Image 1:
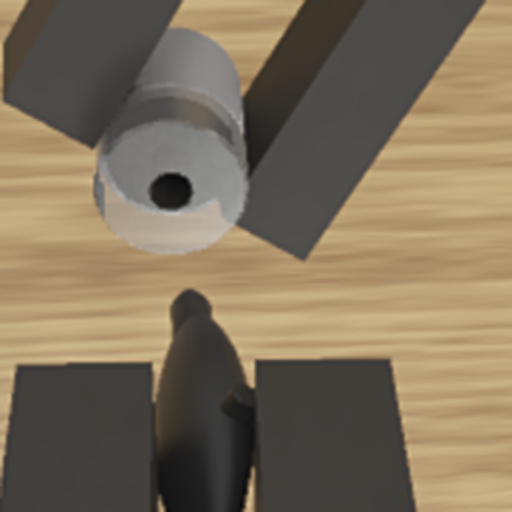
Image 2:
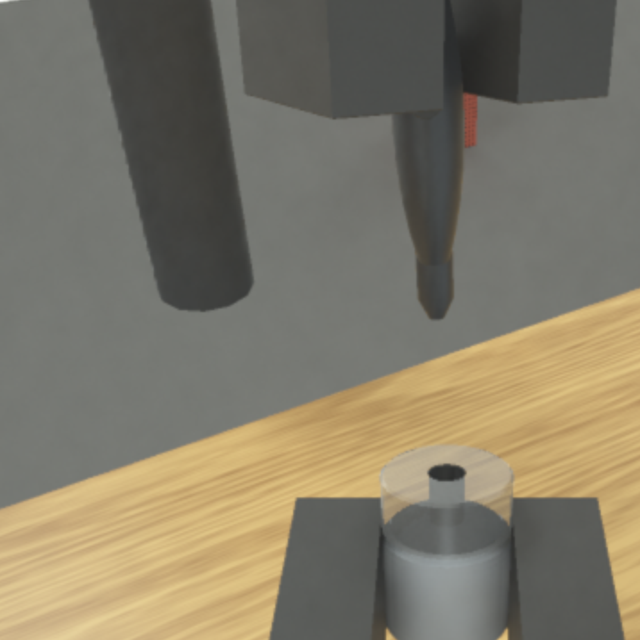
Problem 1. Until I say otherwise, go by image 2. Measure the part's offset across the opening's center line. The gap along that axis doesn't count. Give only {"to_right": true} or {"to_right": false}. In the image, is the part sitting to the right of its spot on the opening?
{"to_right": false}

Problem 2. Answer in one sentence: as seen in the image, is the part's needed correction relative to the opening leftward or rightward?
Its needed correction is rightward.

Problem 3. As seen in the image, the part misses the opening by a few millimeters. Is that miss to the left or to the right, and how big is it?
To the left, 1 mm

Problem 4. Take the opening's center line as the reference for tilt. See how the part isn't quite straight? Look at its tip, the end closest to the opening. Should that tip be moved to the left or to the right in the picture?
Left

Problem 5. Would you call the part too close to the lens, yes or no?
Yes

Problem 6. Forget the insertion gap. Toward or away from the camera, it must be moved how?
Away from the camera
